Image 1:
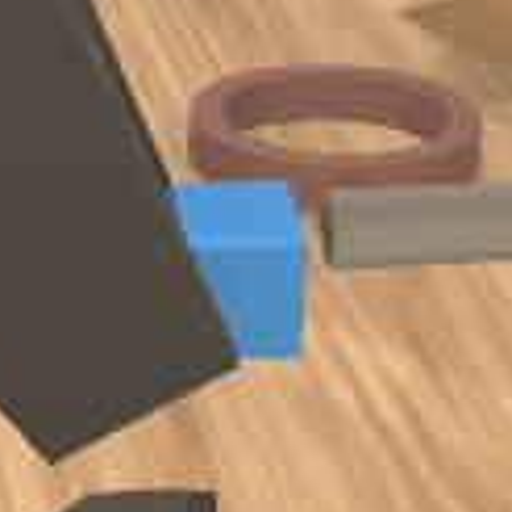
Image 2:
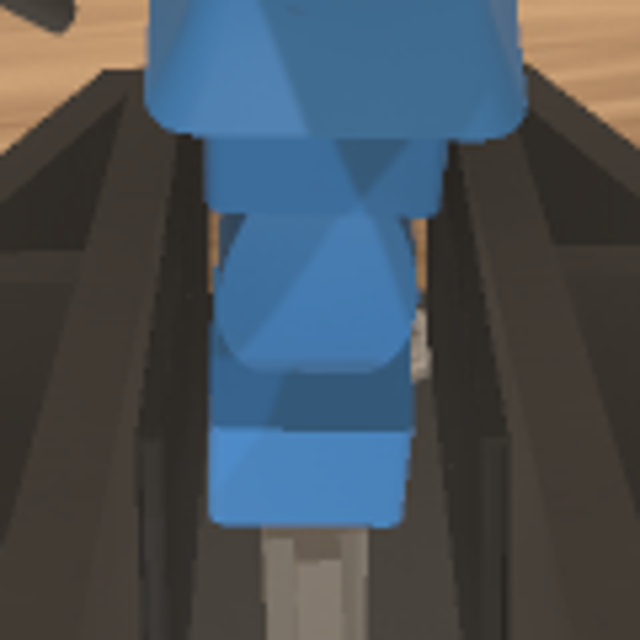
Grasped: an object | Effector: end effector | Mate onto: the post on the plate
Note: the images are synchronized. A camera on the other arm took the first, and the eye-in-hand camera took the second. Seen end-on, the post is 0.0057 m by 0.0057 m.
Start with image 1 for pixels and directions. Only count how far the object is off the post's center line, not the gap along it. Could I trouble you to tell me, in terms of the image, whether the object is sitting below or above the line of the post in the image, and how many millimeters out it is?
Below, 2.8 mm

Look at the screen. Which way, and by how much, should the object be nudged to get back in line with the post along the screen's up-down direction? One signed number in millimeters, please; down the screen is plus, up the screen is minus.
-2.8 mm

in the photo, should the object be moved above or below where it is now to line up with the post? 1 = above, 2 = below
1

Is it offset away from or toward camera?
Away

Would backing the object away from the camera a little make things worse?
Yes

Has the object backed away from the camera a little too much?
Yes

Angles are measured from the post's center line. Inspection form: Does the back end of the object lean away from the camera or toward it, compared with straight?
The back end leans 3° away from the camera.

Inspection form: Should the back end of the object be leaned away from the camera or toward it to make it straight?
The back end should be leaned 3° toward the camera.

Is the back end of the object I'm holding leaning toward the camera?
No.
